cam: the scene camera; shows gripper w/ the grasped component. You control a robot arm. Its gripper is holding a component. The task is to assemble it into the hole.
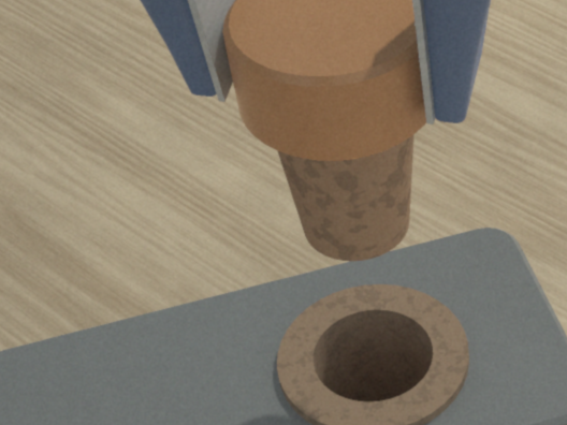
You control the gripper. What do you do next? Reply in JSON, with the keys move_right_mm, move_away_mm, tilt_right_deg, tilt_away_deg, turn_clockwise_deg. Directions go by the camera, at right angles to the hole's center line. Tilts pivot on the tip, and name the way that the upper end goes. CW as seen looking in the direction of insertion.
{"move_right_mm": 0.0, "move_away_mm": 0.0, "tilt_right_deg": 0, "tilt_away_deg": 0, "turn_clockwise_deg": 0}
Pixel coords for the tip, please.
(356, 223)
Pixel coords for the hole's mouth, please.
(373, 354)
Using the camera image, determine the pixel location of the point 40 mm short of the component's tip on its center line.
(330, 26)
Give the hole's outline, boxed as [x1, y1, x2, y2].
[313, 309, 432, 401]
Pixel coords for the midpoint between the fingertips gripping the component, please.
(337, 75)
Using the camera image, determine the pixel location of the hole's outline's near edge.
(379, 401)
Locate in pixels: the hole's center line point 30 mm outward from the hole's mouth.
(359, 242)
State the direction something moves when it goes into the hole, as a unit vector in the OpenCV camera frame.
[0.01, 0.67, 0.75]
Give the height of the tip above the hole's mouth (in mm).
34.5 mm
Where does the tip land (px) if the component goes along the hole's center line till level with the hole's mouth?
(373, 354)
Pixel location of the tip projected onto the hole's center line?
(356, 223)
